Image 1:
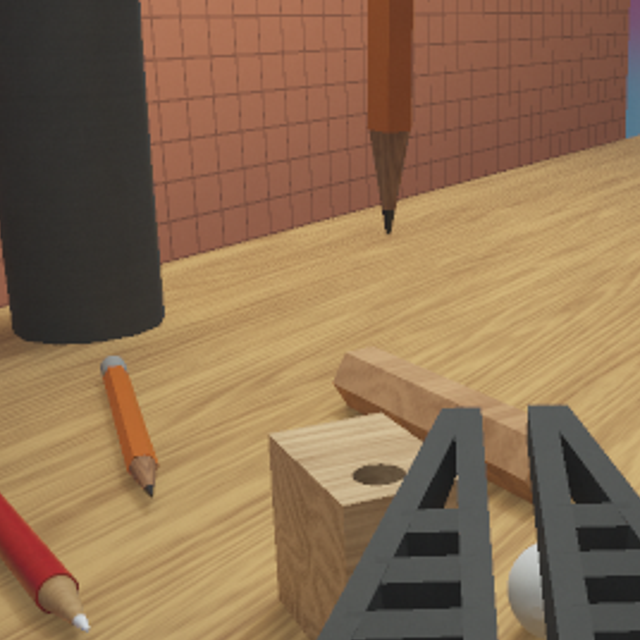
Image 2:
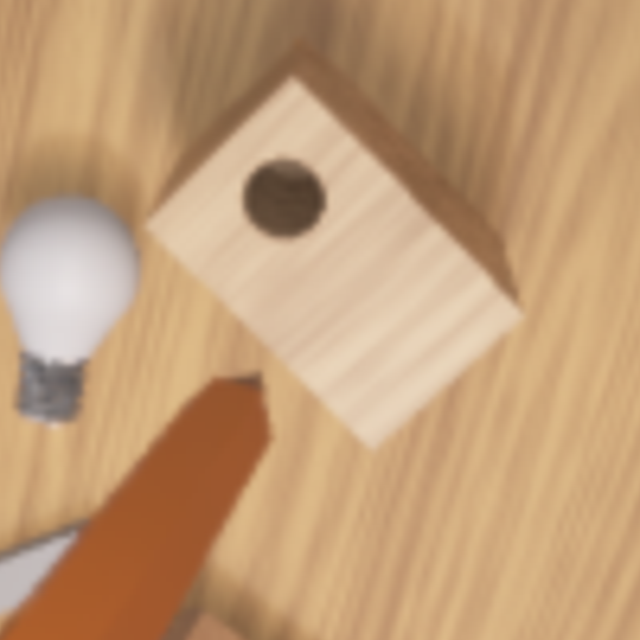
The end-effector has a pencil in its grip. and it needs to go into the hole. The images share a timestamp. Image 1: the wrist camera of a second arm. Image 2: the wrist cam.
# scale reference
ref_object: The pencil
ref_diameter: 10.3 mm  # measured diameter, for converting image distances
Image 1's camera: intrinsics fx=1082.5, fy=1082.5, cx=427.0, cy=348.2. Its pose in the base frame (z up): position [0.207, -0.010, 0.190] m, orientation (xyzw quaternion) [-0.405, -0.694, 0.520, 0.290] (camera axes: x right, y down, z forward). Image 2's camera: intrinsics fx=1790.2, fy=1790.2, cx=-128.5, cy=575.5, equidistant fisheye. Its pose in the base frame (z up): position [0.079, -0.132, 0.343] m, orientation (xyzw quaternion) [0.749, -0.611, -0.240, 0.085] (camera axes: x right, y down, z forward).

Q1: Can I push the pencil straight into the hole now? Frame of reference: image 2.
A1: No. Swing the pencil's rear end 5° right and 6° toward the bottom of the picture, pivoting on its leading end. Move the pencil 9 mm toward the top of the picture. Then push it straight in.
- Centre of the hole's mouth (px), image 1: [378, 474]
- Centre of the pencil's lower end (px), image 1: [388, 234]
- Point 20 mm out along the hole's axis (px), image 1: [375, 389]
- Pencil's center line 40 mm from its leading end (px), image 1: [390, 45]
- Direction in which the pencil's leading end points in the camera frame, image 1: [-0.03, 0.91, 0.41]
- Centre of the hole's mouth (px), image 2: [283, 199]
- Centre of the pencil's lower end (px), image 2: [258, 376]
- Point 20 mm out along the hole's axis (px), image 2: [277, 233]
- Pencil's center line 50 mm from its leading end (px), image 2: [179, 491]
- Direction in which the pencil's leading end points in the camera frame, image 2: [0.34, -0.31, 0.89]
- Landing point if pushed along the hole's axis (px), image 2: [279, 259]
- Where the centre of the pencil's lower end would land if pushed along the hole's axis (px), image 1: [394, 459]

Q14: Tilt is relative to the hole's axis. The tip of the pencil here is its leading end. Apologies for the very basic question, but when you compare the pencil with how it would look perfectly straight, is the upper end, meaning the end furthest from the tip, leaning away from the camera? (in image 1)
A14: No
